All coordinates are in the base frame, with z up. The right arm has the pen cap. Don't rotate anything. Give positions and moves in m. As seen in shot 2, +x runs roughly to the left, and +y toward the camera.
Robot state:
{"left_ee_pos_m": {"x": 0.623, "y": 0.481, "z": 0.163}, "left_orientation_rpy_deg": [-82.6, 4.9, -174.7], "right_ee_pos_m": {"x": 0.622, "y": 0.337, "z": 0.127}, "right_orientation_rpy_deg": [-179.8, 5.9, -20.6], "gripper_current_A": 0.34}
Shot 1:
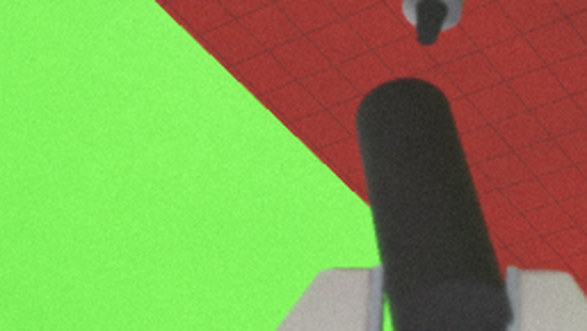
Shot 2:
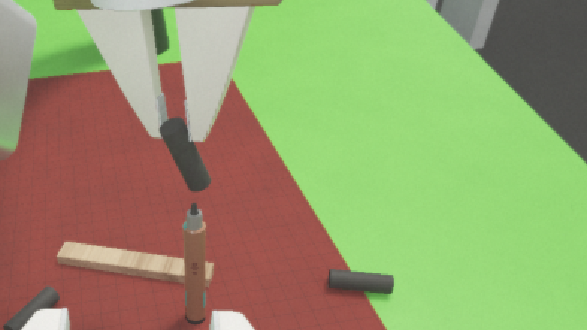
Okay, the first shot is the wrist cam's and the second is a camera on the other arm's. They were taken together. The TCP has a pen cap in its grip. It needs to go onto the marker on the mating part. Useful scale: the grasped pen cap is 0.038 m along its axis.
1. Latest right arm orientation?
[-179.8, 5.9, -20.6]
